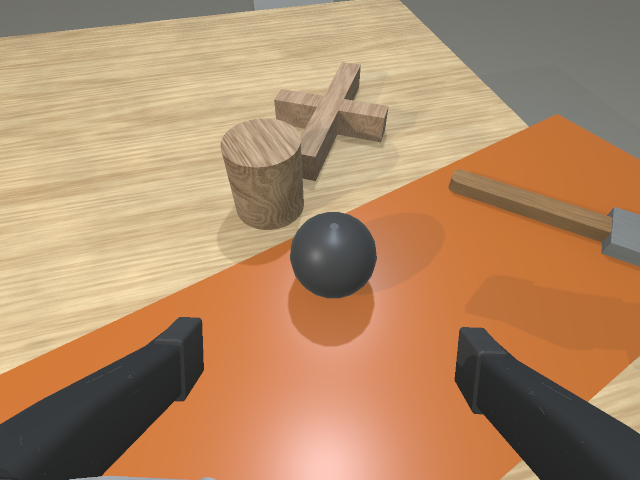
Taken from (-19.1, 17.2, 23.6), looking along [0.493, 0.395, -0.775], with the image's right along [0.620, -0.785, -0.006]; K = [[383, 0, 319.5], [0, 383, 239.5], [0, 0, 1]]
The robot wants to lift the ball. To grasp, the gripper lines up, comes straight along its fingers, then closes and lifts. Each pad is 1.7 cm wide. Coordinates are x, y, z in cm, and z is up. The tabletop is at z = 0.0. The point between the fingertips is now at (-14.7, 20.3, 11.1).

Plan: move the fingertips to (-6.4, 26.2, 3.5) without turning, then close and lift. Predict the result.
It's held firmly, and lifts cleanly.
